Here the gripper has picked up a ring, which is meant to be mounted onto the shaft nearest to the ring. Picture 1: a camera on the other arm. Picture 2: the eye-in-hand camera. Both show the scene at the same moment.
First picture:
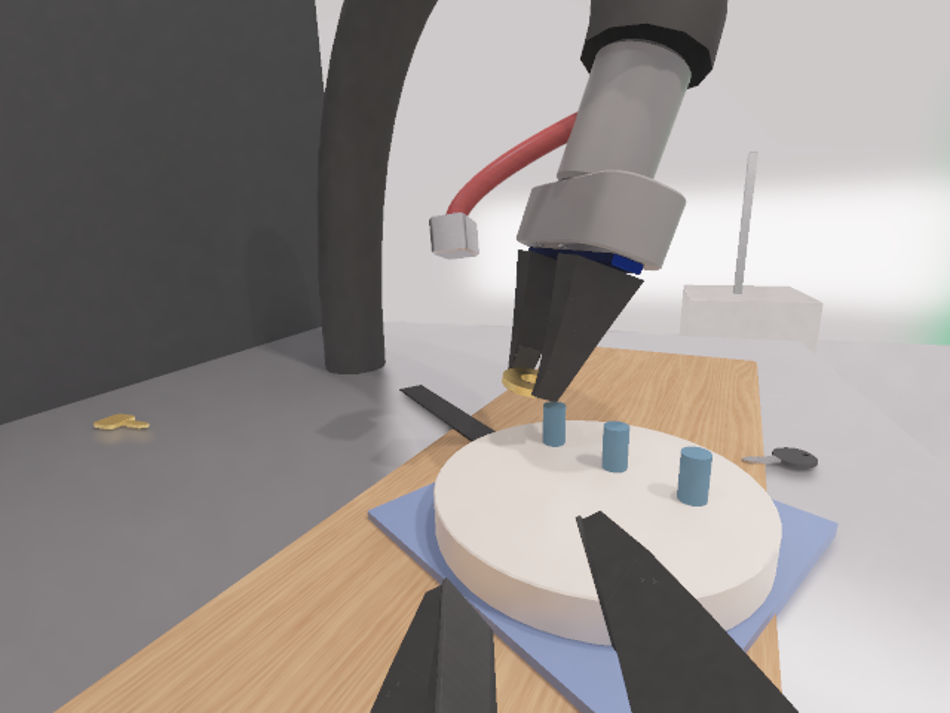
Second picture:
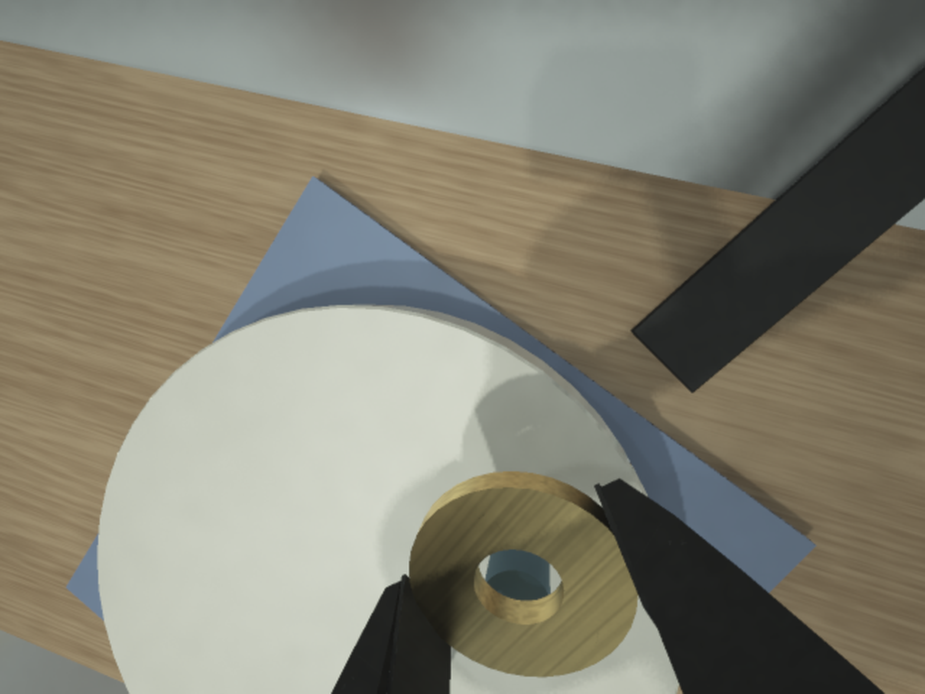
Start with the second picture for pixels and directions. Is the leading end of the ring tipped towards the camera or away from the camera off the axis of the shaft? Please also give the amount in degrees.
Towards, 10°

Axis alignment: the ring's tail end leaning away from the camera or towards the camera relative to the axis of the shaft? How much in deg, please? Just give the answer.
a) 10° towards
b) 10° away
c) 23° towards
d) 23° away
b

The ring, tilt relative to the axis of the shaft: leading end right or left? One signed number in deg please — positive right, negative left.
0

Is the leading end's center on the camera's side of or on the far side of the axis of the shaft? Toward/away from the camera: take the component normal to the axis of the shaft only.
Camera's side

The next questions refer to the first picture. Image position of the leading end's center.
[531, 386]

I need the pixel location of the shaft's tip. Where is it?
[554, 405]

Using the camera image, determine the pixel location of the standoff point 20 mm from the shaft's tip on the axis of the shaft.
[554, 376]

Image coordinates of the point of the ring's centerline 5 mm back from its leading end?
[532, 379]

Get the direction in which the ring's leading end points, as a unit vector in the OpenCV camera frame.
[-0.14, 0.94, 0.32]

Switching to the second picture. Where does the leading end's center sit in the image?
[520, 565]

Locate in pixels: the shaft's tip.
[515, 603]

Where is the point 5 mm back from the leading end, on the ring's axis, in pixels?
[518, 586]

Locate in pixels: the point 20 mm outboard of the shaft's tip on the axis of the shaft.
[508, 677]

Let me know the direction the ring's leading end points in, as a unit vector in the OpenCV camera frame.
[0.19, -0.27, 0.94]

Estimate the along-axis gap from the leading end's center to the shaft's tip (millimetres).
12 mm

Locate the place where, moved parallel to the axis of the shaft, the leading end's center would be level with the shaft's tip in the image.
[523, 534]

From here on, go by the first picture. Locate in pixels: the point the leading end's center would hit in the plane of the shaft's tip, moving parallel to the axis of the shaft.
[531, 402]

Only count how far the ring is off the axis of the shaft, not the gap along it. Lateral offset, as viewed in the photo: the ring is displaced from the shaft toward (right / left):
Left

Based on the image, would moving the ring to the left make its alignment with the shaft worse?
Yes
